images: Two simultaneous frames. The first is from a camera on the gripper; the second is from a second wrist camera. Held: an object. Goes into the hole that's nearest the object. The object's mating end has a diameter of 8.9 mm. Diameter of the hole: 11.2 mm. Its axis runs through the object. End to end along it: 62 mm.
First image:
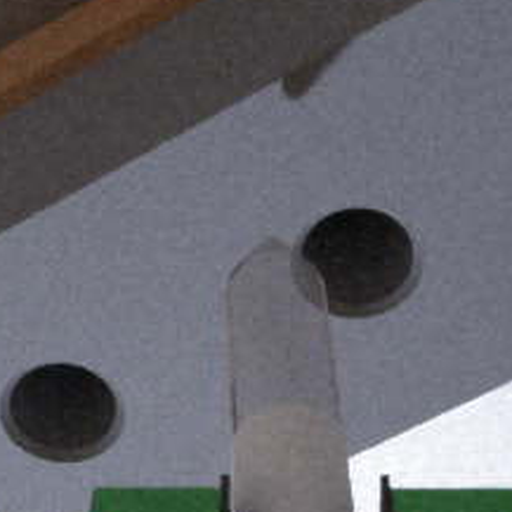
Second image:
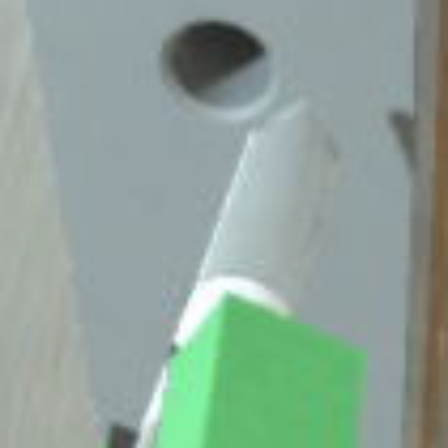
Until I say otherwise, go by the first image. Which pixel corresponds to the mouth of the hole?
[357, 262]
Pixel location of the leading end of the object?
[270, 247]
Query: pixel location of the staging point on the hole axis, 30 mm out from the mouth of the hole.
[374, 446]
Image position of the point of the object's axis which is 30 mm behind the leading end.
[288, 446]
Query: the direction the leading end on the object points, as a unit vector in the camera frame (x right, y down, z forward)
[-0.04, -0.58, 0.82]
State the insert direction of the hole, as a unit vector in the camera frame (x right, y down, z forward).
[0.00, -0.57, 0.82]
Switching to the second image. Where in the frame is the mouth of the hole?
[219, 71]
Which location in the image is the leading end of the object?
[307, 108]
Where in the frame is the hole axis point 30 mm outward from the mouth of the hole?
[152, 247]
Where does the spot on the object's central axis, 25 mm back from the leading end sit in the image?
[253, 275]
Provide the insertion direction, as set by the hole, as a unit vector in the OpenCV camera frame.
[0.27, -0.73, 0.63]
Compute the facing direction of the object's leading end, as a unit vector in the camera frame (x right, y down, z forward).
[0.29, -0.75, 0.60]
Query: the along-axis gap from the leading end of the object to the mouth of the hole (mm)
10 mm
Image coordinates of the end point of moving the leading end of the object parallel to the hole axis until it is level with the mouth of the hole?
[323, 53]
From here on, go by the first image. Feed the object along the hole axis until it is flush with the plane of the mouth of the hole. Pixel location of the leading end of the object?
[269, 191]
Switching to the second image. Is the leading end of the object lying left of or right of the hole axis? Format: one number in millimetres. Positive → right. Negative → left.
10
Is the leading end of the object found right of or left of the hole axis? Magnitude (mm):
right, 10 mm
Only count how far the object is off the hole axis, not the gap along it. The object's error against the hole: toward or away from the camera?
Toward
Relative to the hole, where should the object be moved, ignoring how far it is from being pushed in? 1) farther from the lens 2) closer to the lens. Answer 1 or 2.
1
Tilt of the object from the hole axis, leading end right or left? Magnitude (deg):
right, 1 degree
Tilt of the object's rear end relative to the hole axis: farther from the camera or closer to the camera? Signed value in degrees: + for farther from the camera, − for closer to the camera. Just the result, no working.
2
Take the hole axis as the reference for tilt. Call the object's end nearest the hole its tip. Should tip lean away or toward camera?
away
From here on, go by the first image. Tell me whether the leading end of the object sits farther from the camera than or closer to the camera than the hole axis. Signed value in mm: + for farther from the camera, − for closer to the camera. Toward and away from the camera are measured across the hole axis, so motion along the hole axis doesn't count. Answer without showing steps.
-9
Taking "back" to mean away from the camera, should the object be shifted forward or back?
back
